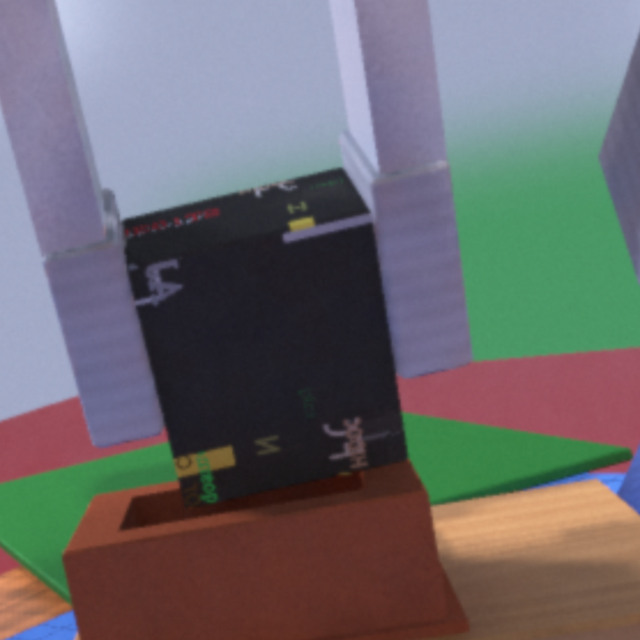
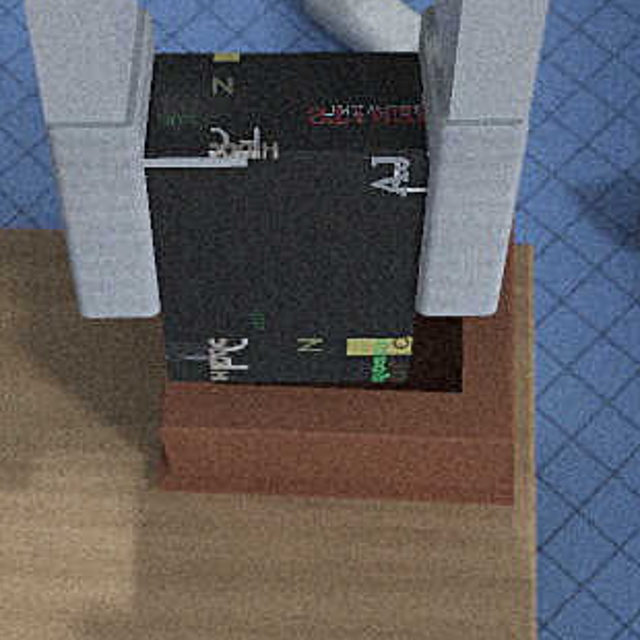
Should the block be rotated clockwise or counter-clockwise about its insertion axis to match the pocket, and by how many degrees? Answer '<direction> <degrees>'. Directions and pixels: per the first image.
clockwise 4
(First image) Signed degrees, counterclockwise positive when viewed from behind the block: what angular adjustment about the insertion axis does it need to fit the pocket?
-4
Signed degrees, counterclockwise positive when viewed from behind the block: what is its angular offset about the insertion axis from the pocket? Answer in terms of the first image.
+4
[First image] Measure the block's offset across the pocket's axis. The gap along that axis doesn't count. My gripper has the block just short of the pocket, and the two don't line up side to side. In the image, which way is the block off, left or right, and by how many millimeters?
Right, 6.5 mm
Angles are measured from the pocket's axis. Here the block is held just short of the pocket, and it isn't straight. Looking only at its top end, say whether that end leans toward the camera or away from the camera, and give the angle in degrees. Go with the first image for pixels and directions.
Toward the camera, 18°
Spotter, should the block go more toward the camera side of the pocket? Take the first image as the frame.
Yes
